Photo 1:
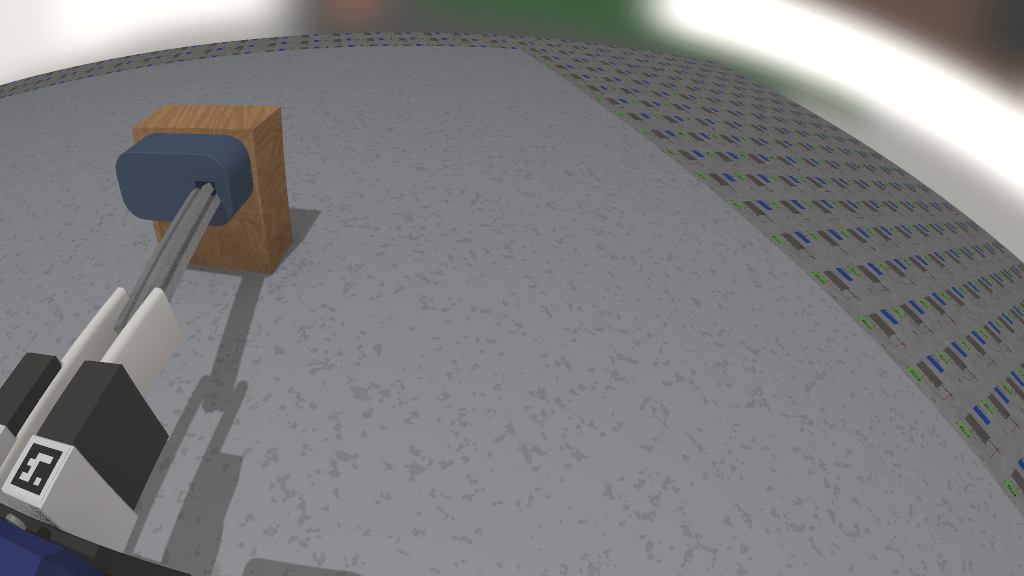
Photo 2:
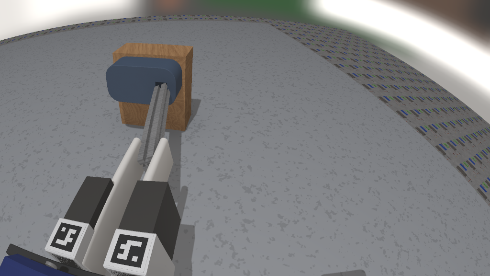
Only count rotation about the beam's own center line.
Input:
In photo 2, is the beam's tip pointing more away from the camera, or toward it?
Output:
away
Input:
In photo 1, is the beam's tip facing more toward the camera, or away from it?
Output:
away
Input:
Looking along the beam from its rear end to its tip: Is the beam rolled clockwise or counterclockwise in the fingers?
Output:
counterclockwise
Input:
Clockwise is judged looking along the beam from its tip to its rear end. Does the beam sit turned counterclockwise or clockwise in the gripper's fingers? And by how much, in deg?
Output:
clockwise, 13 degrees
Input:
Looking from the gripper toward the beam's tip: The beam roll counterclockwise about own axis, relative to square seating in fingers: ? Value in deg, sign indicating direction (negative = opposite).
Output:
+13
